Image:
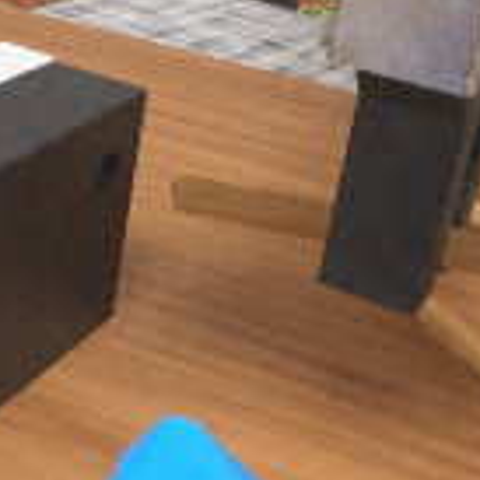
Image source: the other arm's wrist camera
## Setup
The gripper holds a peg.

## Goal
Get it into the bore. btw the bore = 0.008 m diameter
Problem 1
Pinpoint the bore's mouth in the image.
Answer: (107, 171)

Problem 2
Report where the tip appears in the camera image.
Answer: (174, 191)

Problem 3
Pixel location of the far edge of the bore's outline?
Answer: (115, 174)

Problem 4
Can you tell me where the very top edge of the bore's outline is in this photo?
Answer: (114, 150)

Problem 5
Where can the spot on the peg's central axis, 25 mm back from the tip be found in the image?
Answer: (314, 219)

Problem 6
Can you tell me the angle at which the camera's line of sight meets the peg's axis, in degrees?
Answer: 69

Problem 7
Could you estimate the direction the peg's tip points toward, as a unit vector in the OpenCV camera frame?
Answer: [-0.86, -0.19, 0.48]

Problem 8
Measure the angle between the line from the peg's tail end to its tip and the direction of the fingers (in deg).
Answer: 83

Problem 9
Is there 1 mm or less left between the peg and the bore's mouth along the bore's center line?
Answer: No

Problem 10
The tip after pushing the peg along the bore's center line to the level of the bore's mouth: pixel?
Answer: (111, 169)

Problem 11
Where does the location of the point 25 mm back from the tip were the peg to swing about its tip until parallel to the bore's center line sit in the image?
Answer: (309, 238)

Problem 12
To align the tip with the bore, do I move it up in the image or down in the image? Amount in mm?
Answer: 0.7 mm down

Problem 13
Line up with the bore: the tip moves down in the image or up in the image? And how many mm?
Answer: 0.7 mm down

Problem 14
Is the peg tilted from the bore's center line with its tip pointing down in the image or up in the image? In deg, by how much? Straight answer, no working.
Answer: 7° down

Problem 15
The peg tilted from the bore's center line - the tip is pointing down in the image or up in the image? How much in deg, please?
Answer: 7° down
